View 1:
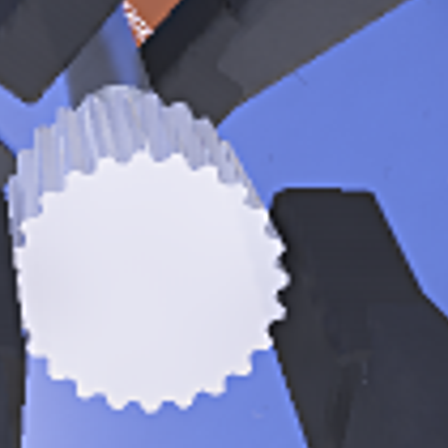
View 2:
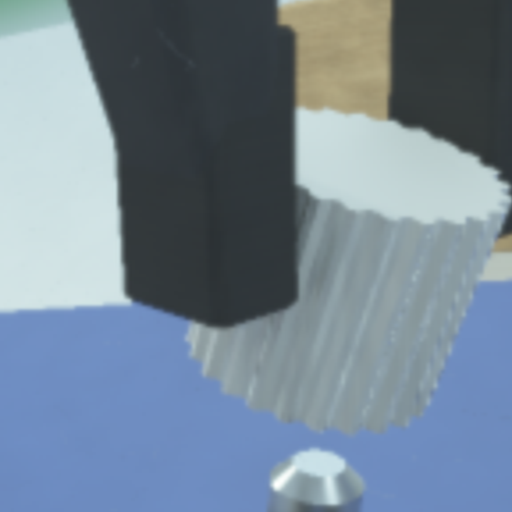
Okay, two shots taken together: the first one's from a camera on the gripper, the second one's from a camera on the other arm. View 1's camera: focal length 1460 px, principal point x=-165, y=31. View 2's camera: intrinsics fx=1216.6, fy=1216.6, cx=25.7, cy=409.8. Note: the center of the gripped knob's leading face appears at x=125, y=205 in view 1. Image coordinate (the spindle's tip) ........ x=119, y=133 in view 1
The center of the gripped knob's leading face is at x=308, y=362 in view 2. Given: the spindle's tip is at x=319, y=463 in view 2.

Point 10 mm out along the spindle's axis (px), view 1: x=132, y=179
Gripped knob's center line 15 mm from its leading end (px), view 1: x=139, y=260
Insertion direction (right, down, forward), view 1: [0.06, -0.39, 0.92]
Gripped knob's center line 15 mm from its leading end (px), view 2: x=355, y=219
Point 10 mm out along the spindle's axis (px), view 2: x=330, y=368
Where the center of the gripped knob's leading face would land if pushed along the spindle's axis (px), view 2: x=298, y=448
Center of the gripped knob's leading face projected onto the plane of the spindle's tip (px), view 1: x=113, y=160

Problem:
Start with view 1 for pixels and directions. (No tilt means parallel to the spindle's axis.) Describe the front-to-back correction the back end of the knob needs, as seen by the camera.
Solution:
Leaning away from the camera

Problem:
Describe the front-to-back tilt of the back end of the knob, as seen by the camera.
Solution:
Leaning toward the camera

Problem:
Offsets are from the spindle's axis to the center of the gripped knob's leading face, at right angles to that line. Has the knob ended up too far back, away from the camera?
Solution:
Yes

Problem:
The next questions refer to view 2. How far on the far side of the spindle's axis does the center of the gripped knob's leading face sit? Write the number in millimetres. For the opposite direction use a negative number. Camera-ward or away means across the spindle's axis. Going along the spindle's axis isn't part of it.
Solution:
2.4
